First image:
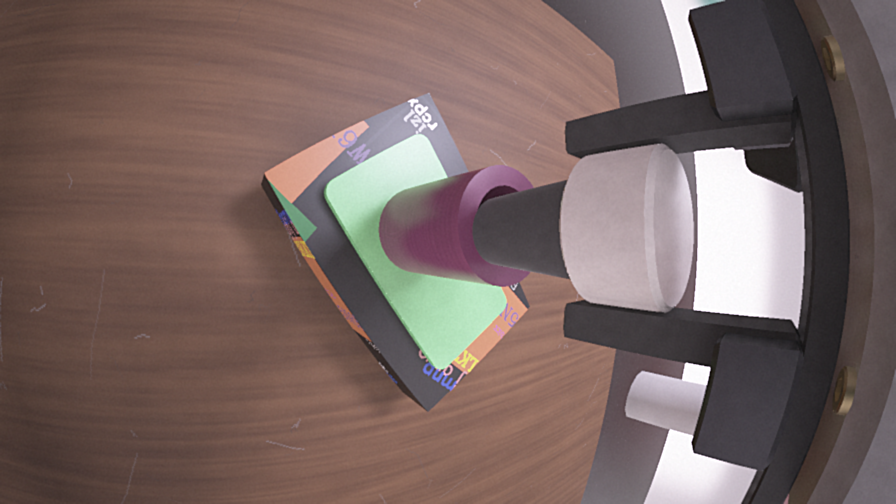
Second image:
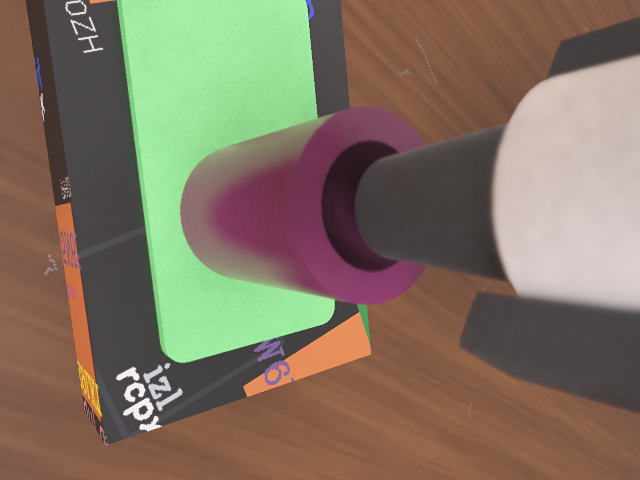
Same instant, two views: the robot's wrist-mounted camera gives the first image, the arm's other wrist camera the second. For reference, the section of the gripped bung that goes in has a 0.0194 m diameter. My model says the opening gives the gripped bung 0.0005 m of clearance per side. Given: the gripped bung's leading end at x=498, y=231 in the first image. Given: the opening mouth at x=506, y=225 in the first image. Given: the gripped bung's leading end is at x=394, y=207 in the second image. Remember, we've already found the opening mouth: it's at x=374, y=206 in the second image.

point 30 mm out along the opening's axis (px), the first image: x=616, y=222
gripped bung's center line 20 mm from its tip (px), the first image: x=566, y=229
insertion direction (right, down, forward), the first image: [-0.57, -0.03, 0.82]
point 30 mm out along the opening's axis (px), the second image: x=563, y=197
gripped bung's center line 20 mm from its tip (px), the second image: x=505, y=203
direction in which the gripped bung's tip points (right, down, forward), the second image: [-0.57, -0.03, 0.82]
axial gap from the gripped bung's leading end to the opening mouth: 0.4 mm
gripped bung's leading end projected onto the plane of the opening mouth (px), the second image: x=392, y=208
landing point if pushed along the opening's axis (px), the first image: x=497, y=231
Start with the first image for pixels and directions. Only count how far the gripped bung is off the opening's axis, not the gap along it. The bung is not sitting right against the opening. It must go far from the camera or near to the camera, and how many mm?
Far from the camera, by 3.5 mm.
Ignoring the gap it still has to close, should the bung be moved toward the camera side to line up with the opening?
No
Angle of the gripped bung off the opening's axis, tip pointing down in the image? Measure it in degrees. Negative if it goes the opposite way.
0
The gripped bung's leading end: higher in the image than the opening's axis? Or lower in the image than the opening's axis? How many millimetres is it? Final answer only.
1.3 mm lower
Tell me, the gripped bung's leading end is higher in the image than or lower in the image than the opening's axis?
lower
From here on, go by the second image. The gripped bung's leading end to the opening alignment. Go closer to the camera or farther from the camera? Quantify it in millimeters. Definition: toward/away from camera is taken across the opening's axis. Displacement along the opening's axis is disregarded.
3.7 mm closer
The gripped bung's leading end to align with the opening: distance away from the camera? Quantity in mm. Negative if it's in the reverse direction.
-3.7
